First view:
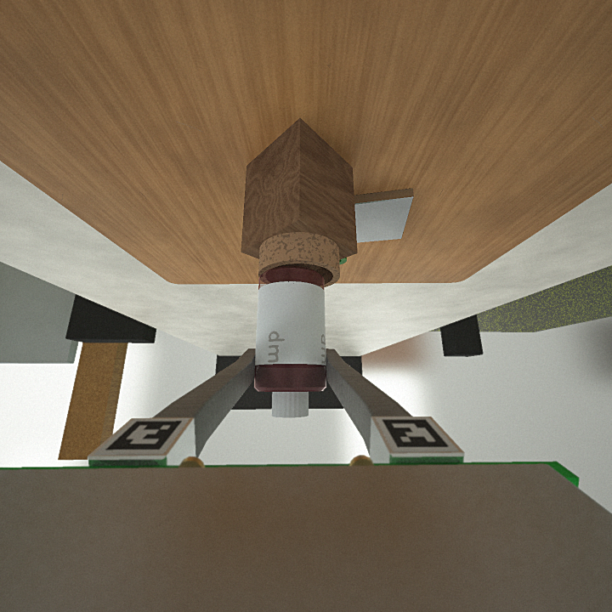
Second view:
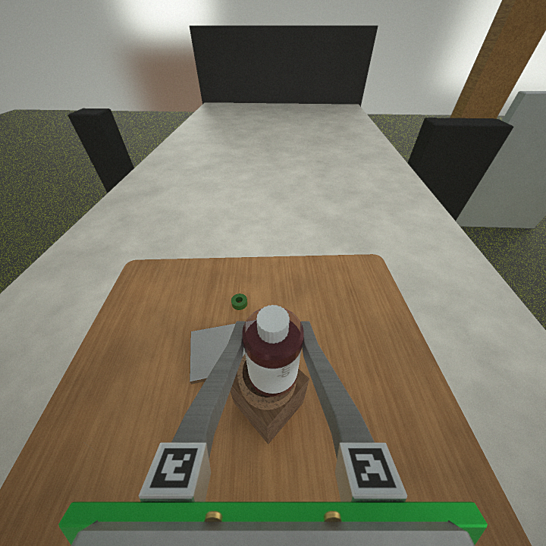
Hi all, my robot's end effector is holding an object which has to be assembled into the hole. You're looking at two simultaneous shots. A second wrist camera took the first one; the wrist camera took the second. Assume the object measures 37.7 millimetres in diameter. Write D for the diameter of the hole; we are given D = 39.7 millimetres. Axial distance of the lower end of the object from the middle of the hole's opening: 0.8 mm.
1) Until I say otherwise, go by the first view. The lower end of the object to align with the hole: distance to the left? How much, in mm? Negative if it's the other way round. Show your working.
Leading end at x=291, y=277, hole at x=299, y=277
Gap along the axis ≈ 0.8 mm
Pushed straight in, it lands at x=291, y=276
Its miss has a component of 7.6 px to the left
Scale that way ≈ 1.71 px/mm
Offset = 7.6 / 1.71 = 4.4 mm
Answer: -4.4
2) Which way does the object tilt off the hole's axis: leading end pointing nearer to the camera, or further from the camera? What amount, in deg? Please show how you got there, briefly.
If it were straight, the object would be seen about 69° from end-on
It's seen about 69° from end-on
Its back end leans 69 - 69 = 0°
Answer: 0 deg
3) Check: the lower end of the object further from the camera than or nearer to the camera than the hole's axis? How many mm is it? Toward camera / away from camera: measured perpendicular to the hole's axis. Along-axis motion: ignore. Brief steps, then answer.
The first view: leading end at x=291, y=277, hole at x=299, y=277
The second view: leading end at x=273, y=372, hole at x=267, y=370
Let g be the gap along the axis, d the offset away from the first view's camera, and s the offset to the right in the first view
s ≈ -4.5 mm
In the first view it looks 0.1 mm out along the axis: 0.93 g + 0.37 d + 0.01 s = 0.1
In the second view it looks -1.5 mm out along the axis: 0.39 g + 0.92 d + 0.06 s = -1.5
Solving: g = 0.8 mm, d = -1.7 mm
Answer: nearer, 1.7 mm
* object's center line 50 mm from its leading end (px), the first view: x=290, y=365
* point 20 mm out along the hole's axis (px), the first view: x=299, y=310
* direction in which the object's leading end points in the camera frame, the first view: [0.00, -0.96, 0.27]
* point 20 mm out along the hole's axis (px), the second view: x=266, y=359
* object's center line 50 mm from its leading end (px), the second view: x=273, y=340
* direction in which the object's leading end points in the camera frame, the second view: [0.00, 0.70, 0.71]
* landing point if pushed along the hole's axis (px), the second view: x=273, y=372
